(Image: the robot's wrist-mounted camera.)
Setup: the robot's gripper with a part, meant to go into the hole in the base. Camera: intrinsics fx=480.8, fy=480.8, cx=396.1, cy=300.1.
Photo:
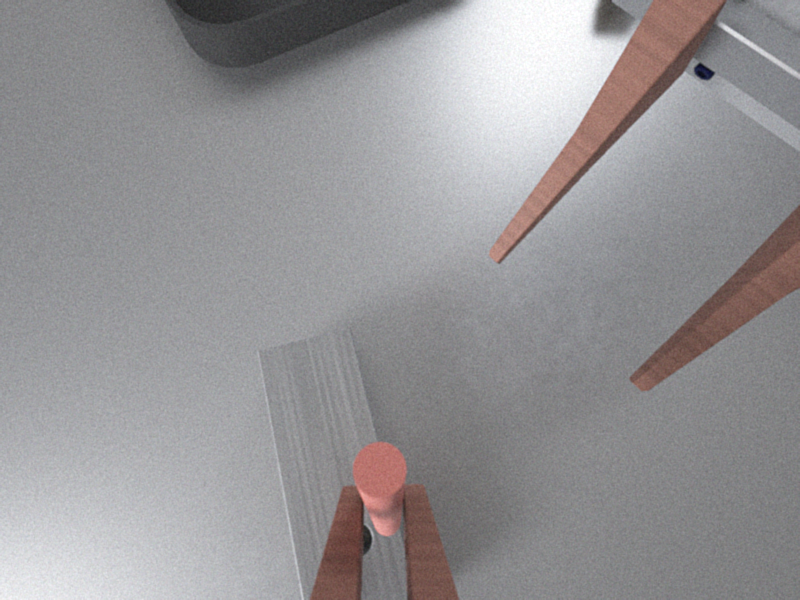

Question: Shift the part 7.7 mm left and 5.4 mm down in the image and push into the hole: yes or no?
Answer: No. Tilt the part's back end 11.5° down in the image, pivoting on its tip. Then make that move, and push it straight in.
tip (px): (387, 521)
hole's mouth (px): (356, 540)
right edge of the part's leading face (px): (400, 521)
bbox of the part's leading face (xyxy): [374, 506, 400, 535]
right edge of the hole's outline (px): (372, 539)
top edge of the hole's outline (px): (357, 522)
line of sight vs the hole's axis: 9.0°
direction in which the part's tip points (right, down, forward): [0.00, 0.49, 0.87]
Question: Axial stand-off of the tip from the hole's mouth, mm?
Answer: Unclear from nearly end-on: about 1 to 15 mm. A side view would help.
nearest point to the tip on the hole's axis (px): (354, 546)
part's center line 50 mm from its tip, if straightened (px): (390, 566)
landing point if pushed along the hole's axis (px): (387, 516)
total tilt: 11.6°
